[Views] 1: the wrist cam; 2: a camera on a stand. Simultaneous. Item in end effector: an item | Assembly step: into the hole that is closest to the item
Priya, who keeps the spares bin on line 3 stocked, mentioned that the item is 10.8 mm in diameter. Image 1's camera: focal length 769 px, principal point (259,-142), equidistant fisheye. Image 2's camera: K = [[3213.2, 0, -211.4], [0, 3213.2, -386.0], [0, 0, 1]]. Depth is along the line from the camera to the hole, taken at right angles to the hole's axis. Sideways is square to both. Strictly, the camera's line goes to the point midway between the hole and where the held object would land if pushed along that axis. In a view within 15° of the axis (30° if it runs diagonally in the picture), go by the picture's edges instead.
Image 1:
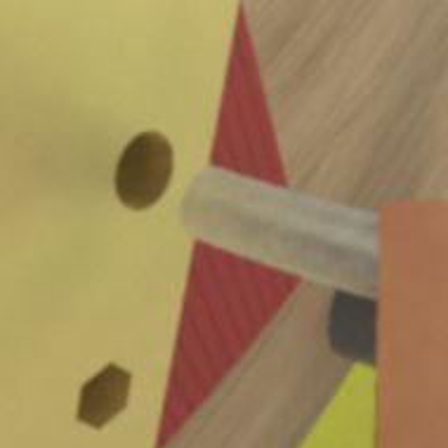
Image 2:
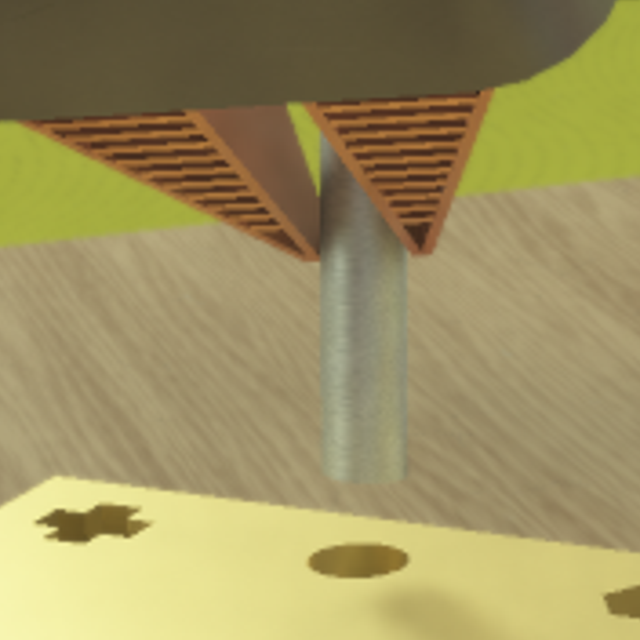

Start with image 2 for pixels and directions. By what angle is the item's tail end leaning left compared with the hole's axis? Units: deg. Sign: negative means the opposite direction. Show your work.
Tip at (364,472)
30 mm back along its center line: (363,233)
If it were straight, that would be at (344,236)
The difference has a component of 18.6 px right
At about 8.06 px/mm, that's 18.6 / 8.06 = 2.3 mm
Its tail end leans asin(2.3 / 30) = 4° that way, so its tip points left
So: -4
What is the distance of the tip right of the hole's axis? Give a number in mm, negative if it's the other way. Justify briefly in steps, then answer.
Tip at (364,472), hole at (357,560)
Gap along the axis ≈ 11.3 mm
Pushed straight in, it lands at (372,561)
Its miss has a component of 14.2 px right
Scale that way ≈ 8.04 px/mm
Offset = 14.2 / 8.04 = 1.8 mm
So: 1.8
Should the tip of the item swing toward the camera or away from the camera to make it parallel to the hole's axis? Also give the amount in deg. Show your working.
If it were straight, the item would be seen about 72° from end-on
It's seen about 75° from end-on
Its tail end leans 75 - 72 = 3° away from the camera, so its tip points toward the camera
So: away, 3°
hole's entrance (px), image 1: (145,170)
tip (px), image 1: (203,201)
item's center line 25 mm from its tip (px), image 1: (364,253)
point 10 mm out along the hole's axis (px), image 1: (196,187)
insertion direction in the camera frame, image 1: [-0.81, 0.01, 0.58]
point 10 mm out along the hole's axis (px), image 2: (351,482)
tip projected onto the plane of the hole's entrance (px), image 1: (145,181)
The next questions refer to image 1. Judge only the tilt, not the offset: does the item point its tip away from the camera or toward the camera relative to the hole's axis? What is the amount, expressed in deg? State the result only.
toward, 5°
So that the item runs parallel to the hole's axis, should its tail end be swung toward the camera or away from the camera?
toward
